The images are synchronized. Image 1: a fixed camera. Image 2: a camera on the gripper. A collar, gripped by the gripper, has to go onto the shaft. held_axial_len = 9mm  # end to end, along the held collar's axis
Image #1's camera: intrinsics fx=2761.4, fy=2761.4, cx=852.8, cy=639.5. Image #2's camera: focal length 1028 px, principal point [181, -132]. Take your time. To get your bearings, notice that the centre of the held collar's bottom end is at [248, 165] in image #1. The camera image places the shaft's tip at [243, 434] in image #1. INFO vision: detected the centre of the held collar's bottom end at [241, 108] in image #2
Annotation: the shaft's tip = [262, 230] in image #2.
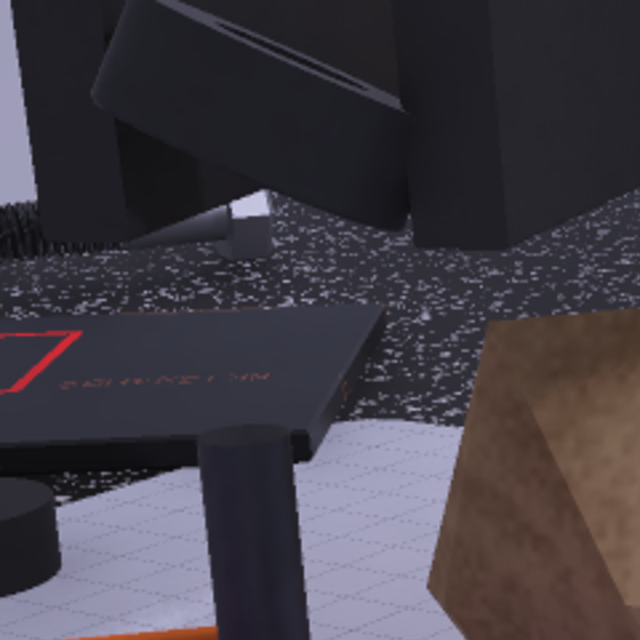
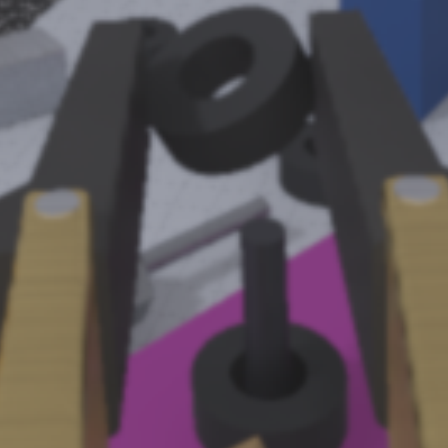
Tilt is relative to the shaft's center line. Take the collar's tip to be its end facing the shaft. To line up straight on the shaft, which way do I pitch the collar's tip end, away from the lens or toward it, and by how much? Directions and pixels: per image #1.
Away from the lens, 2°
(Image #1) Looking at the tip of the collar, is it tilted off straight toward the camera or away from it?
Toward
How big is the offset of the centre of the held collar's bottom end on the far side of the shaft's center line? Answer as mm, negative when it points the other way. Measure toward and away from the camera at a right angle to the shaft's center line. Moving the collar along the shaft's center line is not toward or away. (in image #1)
-1
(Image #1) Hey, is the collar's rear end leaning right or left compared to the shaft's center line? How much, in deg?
Right, 27 degrees
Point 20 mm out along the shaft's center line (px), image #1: [218, 196]
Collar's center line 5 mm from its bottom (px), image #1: [271, 108]
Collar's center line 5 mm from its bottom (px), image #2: [227, 86]
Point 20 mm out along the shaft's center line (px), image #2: [258, 119]
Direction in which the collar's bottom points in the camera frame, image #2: [0.44, 0.78, 0.45]
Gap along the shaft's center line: 22 mm
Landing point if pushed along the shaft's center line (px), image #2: [246, 233]
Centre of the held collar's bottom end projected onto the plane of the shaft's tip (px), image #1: [275, 434]
